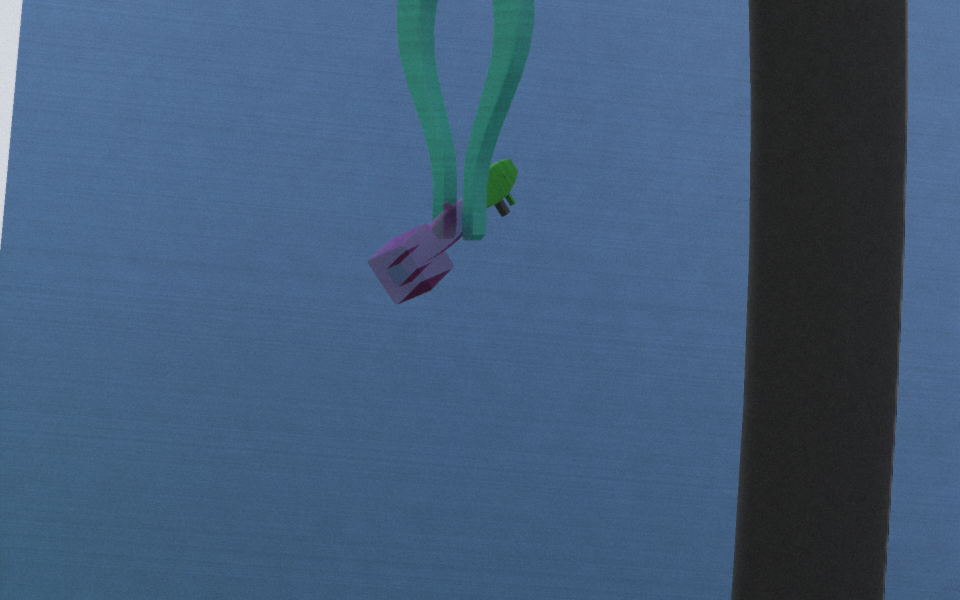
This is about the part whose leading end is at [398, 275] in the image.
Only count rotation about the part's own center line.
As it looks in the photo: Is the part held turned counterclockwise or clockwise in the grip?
counterclockwise
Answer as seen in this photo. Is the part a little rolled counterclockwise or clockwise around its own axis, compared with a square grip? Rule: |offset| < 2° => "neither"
counterclockwise
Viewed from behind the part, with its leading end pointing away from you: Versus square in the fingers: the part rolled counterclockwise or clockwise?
clockwise
